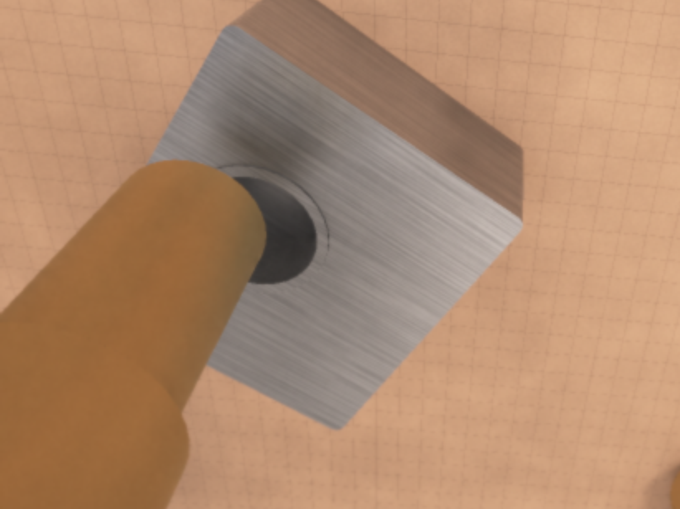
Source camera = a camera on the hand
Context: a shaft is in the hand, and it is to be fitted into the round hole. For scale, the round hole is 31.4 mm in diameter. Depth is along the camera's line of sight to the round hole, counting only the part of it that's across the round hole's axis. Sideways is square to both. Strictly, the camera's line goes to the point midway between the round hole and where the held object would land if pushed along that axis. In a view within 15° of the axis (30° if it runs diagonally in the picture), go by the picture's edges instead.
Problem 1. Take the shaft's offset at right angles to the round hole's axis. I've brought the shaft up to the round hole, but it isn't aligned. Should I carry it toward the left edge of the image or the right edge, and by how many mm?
The right edge, 11.9 mm
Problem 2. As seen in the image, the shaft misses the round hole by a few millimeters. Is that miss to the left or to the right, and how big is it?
To the left, 11.9 mm
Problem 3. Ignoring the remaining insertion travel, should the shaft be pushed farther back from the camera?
Yes.
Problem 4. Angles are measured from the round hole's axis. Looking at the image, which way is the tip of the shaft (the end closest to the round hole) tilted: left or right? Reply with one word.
left
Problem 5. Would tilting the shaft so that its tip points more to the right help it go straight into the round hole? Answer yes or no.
yes
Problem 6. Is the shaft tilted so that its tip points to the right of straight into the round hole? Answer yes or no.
no
